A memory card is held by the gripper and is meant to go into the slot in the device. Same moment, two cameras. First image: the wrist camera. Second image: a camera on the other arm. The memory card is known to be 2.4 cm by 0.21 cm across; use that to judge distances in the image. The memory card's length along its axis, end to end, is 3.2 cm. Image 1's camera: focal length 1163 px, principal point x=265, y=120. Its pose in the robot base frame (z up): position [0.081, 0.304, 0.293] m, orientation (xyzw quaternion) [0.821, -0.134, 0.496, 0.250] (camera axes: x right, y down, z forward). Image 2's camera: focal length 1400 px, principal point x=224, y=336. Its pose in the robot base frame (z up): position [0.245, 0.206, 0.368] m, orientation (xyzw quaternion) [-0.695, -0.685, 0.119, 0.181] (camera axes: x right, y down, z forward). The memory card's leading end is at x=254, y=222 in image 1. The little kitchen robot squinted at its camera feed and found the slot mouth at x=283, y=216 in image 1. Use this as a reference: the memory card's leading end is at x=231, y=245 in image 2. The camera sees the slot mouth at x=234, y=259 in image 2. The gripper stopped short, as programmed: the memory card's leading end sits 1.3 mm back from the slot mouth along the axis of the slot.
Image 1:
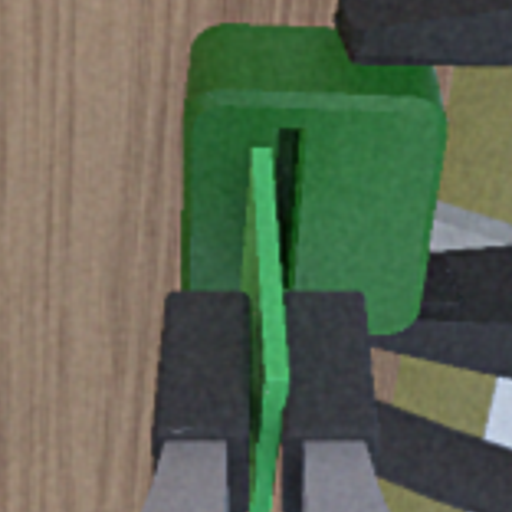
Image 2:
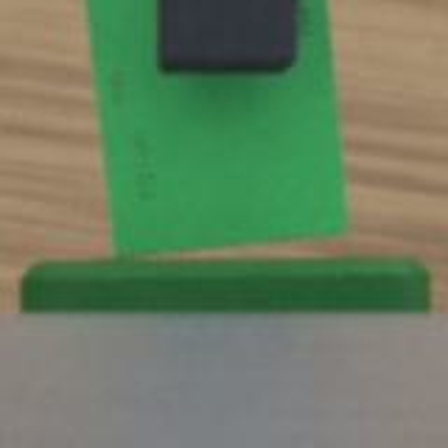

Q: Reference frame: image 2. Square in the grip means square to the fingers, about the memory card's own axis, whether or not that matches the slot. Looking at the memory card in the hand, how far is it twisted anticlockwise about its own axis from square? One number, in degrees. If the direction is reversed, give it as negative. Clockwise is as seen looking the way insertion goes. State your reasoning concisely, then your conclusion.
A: Across its leading end, its midline runs from x=114, y=258 to x=348, y=232
Square in the fingers, that would run from x=114, y=259 to x=346, y=232
So it's rolled about 4° clockwise
=> -4
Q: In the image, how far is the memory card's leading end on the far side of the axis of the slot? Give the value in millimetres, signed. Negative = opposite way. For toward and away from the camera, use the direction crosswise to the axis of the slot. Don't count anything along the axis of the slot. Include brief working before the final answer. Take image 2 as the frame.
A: Image 2: leading end at x=231, y=245, slot at x=234, y=259
Image 1: leading end at x=254, y=222, slot at x=283, y=216
Let g be the gap along the axis, d the offset away from image 2's camera, and s the offset to the right in image 2
s ≈ -0.3 mm
In image 2 it looks 1.4 mm out along the axis: 1.0 g + 0.01 d = 1.4
In image 1 it looks -3.5 mm across the axis (right is positive): -0.99 d + 0.15 s = -3.5
Solving: g = 1.4 mm, d = 3.5 mm
=> 3.5
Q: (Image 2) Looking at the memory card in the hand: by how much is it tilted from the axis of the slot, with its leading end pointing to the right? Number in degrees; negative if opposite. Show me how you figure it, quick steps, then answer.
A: Leading end at x=231, y=245
10 mm back along its center line: x=221, y=147
If it were straight, that would be at x=230, y=147
The difference has a component of 9.3 px to the left
At about 9.86 px/mm, that's 9.3 / 9.86 = 0.9 mm
Its rear end leans asin(0.9 / 10) = 5° that way, so its leading end points to the right
=> 5
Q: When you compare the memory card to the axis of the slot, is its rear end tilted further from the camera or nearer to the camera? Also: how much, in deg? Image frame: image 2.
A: 3° nearer
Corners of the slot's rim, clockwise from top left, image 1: x=278, y=132, x=300, y=132, x=288, y=292, x=268, y=292
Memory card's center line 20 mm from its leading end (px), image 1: x=262, y=357
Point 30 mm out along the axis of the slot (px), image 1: x=287, y=409
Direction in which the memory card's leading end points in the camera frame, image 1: [-0.05, -0.64, 0.77]
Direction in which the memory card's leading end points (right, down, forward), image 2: [0.11, 0.99, 0.13]
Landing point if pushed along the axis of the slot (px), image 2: x=232, y=258
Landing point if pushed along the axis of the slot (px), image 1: x=254, y=215
